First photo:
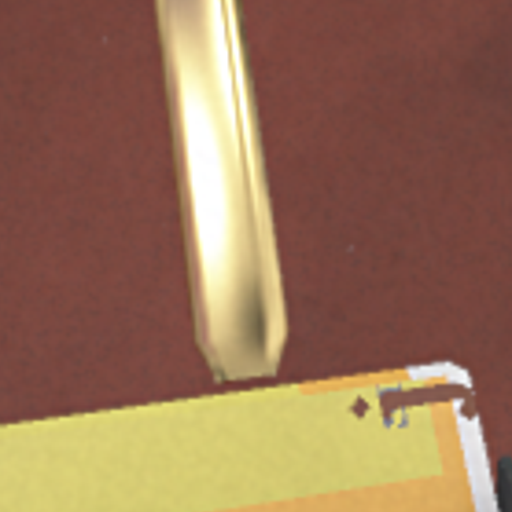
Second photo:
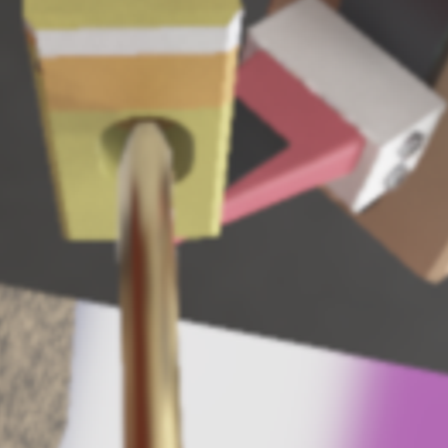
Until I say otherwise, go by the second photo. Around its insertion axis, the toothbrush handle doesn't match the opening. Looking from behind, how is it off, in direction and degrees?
Clockwise by 18°

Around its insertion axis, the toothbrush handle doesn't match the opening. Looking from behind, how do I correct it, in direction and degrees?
Counter-clockwise by 18°

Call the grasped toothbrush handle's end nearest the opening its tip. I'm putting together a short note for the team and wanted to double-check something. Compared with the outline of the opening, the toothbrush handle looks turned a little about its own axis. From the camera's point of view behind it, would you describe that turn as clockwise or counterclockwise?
Clockwise

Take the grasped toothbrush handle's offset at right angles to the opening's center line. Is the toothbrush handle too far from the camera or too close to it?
Too close to the camera, by 6.6 mm.

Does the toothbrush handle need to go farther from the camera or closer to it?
Farther from the camera, by 6.6 mm.

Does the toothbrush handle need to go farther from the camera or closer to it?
Farther from the camera, by 6.6 mm.

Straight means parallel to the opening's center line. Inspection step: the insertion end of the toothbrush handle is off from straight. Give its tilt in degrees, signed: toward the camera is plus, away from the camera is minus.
-2°
